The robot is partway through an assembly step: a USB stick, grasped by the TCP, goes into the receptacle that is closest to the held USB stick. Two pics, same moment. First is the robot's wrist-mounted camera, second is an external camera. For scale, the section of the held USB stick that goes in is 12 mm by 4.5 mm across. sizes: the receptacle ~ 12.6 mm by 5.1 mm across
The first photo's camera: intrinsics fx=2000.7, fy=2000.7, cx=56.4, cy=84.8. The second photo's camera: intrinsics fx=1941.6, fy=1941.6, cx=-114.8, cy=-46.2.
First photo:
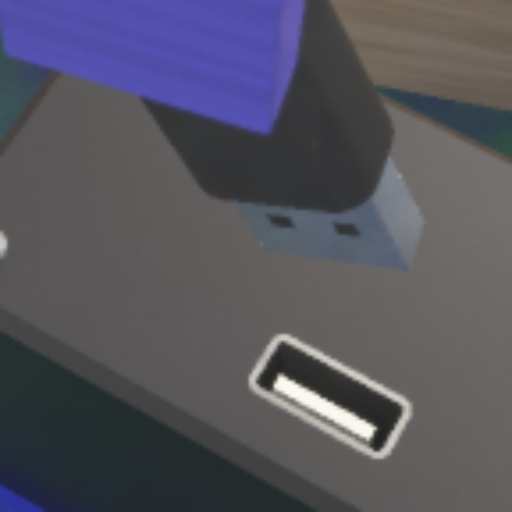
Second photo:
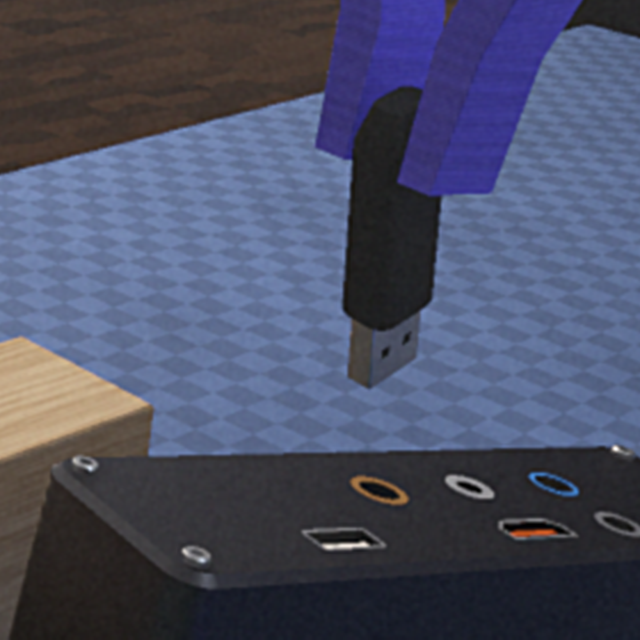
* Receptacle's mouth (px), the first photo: (329, 395)
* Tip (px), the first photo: (344, 236)
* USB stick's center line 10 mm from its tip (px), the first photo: (304, 169)
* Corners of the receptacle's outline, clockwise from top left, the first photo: (281, 339), (406, 407), (379, 454), (253, 384)
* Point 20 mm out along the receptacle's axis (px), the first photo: (352, 301)
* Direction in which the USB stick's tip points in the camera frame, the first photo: [0.40, 0.54, 0.74]
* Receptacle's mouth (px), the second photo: (344, 539)
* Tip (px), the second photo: (381, 368)
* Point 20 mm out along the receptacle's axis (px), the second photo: (376, 423)
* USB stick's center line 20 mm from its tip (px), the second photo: (390, 262)
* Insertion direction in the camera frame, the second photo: [-0.22, 0.96, 0.15]
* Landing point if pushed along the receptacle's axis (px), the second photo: (334, 538)
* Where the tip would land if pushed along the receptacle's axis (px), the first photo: (312, 383)
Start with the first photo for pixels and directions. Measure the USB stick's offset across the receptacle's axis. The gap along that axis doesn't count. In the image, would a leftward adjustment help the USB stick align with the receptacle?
No
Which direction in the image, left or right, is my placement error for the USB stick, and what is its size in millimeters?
Left, 1.8 mm
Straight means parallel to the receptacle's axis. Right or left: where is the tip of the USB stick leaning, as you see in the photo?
right
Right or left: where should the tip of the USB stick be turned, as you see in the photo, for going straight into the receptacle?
left
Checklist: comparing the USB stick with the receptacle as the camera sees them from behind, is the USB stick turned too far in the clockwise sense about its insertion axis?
No
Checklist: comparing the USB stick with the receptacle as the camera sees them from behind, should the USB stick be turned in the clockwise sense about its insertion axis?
Yes
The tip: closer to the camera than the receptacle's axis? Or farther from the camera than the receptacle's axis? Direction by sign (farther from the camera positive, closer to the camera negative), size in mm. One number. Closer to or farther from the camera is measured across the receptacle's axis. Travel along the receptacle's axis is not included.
0.8
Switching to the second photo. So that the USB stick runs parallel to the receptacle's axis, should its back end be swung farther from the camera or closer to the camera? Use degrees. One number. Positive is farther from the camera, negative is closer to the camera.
21
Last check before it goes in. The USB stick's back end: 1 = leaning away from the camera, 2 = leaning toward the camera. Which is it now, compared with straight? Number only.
2
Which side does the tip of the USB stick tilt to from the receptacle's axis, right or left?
Right
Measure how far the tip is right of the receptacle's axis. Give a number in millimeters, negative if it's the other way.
-1.5
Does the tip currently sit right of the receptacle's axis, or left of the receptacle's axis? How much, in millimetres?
1.5 mm left
